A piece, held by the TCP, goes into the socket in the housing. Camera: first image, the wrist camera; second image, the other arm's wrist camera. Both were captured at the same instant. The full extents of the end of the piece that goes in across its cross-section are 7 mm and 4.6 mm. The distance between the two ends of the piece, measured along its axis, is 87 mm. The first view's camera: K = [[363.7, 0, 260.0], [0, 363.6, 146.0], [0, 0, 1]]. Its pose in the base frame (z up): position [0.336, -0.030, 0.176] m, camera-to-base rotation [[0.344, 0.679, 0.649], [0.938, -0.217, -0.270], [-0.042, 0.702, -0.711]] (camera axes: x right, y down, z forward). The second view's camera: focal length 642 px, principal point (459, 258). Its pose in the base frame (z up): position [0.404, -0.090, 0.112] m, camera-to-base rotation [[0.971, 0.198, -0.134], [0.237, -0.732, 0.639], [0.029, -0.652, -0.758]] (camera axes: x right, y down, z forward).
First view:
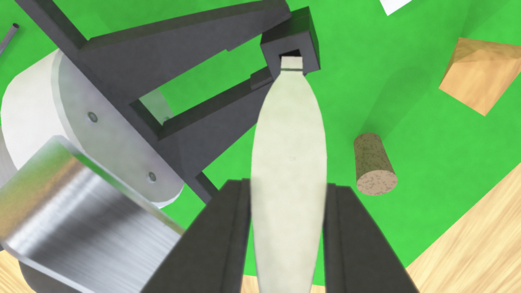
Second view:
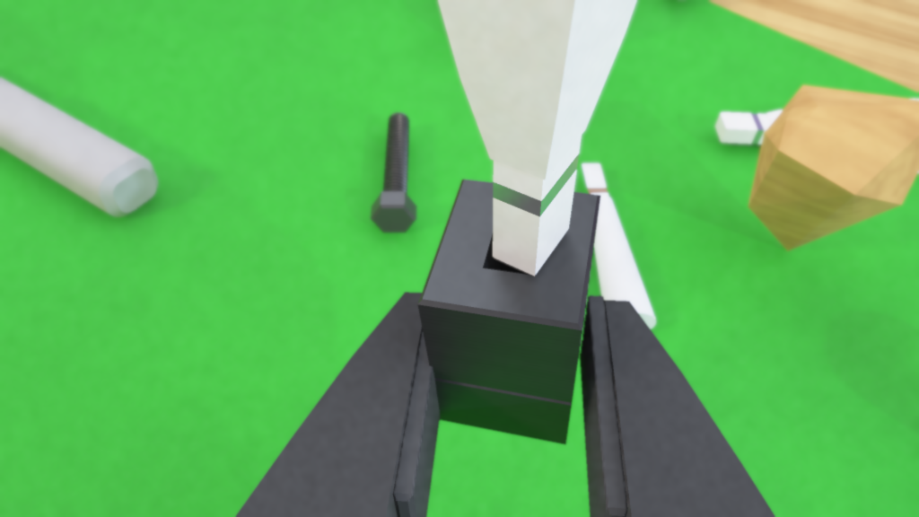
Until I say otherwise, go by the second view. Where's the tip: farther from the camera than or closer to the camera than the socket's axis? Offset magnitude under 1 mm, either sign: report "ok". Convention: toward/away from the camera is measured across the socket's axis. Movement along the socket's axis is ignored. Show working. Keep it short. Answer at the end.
The second view: tip at (531, 244), socket at (515, 243)
The first view: tip at (291, 62), socket at (290, 58)
Let g be the gap along the axis, d the offset away from the second view's camera, and s the offset to the right in the second view
s ≈ 1.6 mm
In the second view it looks -0.1 mm out along the axis: 0.67 g + 0.74 d - 0.01 s = -0.1
In the first view it looks 1.5 mm out along the axis: 0.44 g - 0.44 d + 0.78 s = 1.5
Solving: g = 0.2 mm, d = -0.3 mm
=> ok
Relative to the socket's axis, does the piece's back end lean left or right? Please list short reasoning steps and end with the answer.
Tip at (531, 244)
20 mm back along its center line: (544, 64)
If it were straight, that would be at (536, 63)
The difference has a component of 8.6 px right
At about 13.59 px/mm, that's 8.6 / 13.59 = 0.6 mm
Its back end leans asin(0.6 / 20) = 2° that way, so its tip points left
=> right
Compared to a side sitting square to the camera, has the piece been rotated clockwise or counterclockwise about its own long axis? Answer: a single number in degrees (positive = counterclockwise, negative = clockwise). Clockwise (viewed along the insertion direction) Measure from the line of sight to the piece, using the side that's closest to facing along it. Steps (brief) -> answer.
Across its tip, its midline runs from (510, 235) to (552, 253)
Square to the camera, that would run from (507, 242) to (554, 246)
So it's rolled about 25° clockwise
=> -25
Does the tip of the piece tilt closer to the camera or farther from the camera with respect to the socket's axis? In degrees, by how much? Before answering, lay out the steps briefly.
If it were straight, the piece would be seen about 42° from end-on
It's seen about 42° from end-on
Its back end leans 42 - 42 = 0°
=> 0°
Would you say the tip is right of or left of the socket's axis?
right
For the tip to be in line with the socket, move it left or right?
left
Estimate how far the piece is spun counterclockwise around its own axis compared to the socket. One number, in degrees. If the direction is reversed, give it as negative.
-19
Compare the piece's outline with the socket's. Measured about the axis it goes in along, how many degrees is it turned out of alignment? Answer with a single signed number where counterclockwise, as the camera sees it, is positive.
-19 degrees
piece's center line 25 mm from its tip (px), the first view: (290, 103)
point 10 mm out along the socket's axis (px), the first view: (289, 71)
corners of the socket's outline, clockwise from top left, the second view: (497, 214), (546, 220), (534, 275), (482, 268)
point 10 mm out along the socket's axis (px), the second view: (515, 166)
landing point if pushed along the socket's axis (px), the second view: (531, 246)
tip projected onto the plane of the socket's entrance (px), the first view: (291, 62)
